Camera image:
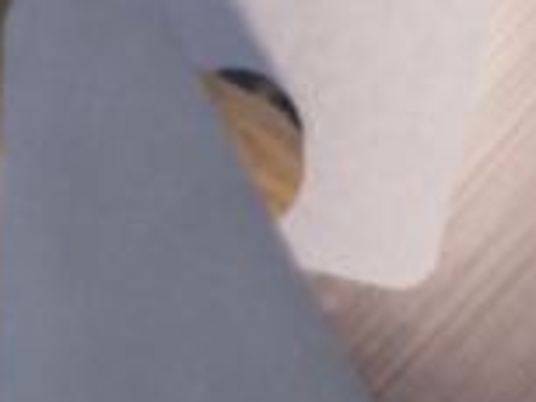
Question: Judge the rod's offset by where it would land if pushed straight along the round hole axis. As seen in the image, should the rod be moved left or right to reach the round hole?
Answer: Left
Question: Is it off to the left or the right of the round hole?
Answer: right
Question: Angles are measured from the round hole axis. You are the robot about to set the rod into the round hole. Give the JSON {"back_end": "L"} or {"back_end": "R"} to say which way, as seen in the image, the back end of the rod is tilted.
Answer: {"back_end": "L"}
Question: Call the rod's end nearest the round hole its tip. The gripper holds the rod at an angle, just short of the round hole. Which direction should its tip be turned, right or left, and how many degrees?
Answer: Left, 16 degrees
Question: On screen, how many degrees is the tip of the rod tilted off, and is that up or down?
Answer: 22°, down
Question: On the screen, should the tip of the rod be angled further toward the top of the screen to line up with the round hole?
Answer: Yes
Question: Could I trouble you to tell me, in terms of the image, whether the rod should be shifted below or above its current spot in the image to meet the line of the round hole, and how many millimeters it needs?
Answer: Above, 2 mm
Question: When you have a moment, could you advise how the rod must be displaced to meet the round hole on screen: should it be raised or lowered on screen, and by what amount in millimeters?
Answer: Raised, 2 mm
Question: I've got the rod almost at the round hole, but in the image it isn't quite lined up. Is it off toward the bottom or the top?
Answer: bottom
